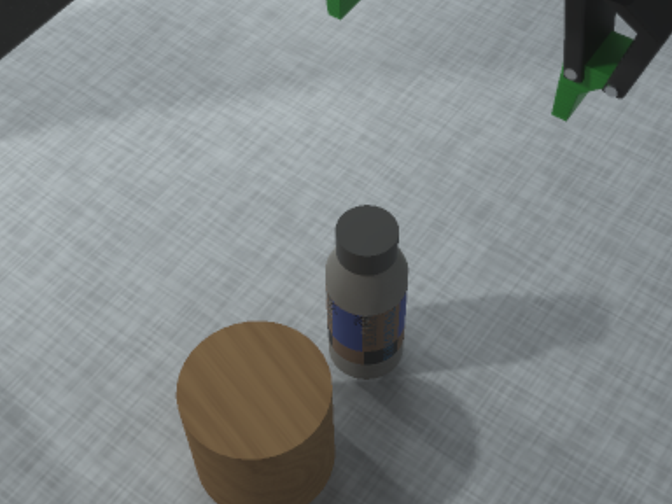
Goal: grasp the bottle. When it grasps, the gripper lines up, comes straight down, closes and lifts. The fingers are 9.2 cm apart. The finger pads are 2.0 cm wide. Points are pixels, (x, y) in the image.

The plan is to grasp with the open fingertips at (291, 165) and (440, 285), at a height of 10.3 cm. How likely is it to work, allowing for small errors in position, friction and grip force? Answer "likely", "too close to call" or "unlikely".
unlikely
